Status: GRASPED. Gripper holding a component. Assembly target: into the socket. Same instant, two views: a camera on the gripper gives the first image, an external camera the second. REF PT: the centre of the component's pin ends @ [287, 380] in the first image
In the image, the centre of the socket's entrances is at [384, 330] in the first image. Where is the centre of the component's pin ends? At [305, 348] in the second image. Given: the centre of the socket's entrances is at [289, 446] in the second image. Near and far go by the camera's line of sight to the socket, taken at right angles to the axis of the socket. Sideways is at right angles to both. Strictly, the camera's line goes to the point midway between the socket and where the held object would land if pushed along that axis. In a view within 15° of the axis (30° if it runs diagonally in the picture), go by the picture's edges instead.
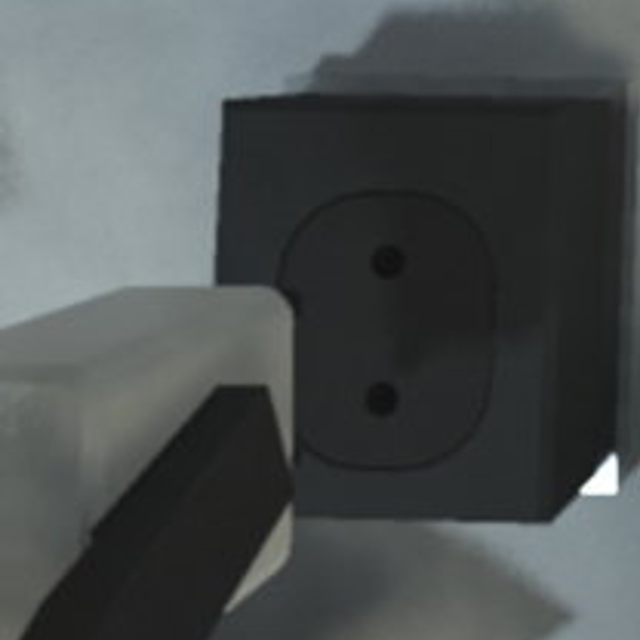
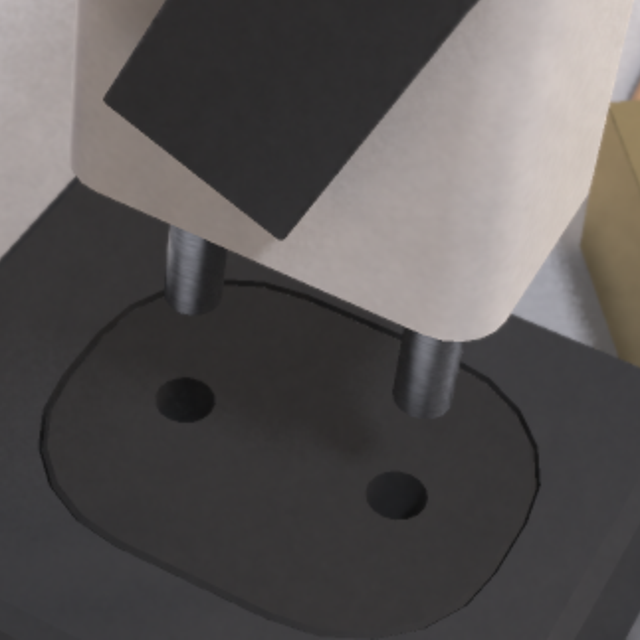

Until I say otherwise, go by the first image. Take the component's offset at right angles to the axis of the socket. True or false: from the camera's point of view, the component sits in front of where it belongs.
False
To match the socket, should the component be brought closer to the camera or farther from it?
Closer
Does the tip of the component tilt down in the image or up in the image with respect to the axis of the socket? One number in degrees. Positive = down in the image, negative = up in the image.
-2
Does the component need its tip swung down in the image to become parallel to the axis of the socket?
yes
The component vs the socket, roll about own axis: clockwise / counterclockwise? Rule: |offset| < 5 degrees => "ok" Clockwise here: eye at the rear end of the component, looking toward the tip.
ok
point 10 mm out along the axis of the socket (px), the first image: [345, 348]
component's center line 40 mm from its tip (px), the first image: [46, 512]
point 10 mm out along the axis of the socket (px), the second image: [296, 361]
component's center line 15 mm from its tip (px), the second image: [325, 202]
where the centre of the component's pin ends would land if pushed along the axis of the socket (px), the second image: [293, 492]
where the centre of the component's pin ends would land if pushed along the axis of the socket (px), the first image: [356, 347]
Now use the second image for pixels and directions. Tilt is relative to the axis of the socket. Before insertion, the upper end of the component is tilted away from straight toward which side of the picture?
Right
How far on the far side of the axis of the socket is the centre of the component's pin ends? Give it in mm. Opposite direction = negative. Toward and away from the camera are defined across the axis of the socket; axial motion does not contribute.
-4.6
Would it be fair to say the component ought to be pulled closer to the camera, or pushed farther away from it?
pushed
